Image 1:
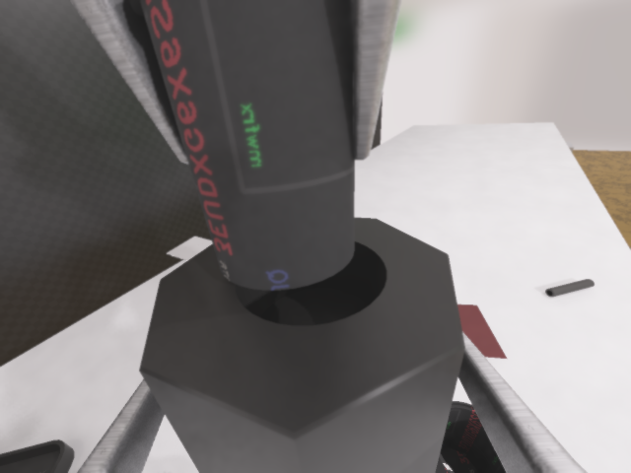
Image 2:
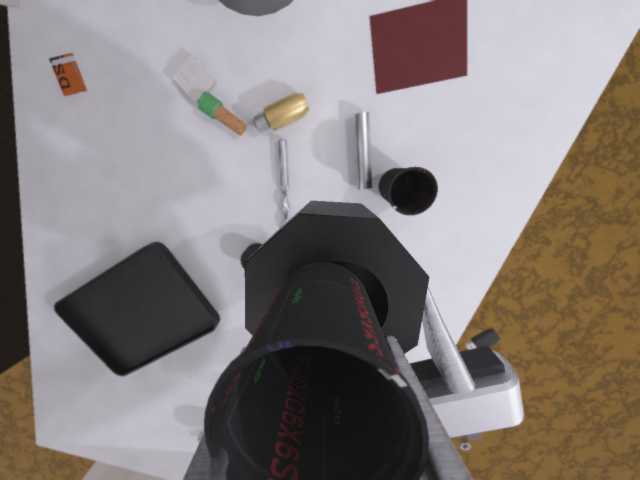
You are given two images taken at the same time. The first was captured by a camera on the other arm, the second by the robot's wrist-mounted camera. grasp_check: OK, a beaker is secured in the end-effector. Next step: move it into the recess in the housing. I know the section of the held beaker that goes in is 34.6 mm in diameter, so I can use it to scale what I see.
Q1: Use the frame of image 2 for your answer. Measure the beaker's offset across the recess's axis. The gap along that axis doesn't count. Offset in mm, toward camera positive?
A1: 2 mm
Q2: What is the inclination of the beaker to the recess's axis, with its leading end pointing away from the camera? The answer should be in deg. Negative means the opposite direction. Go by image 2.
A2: 2
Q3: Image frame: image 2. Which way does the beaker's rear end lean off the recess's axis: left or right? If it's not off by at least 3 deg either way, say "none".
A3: none
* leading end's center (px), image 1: x=287, y=249
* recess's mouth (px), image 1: x=309, y=269
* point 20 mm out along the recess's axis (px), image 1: x=300, y=193
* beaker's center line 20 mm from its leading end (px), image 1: x=276, y=173
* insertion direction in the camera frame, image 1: [0.11, 0.90, 0.42]
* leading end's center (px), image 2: x=322, y=306
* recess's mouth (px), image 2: x=339, y=306
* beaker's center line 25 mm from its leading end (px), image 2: x=319, y=347
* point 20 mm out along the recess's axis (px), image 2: x=341, y=338
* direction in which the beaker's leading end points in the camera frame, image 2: [0.09, -0.19, 0.98]
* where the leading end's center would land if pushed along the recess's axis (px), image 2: x=322, y=301
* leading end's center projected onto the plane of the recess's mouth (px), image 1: x=289, y=262
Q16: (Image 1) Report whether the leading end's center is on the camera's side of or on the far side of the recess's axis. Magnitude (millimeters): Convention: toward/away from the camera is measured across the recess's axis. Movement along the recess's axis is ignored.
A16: 5 mm to the far side
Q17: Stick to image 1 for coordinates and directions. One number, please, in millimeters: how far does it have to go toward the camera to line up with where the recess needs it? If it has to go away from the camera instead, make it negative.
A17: +5 mm
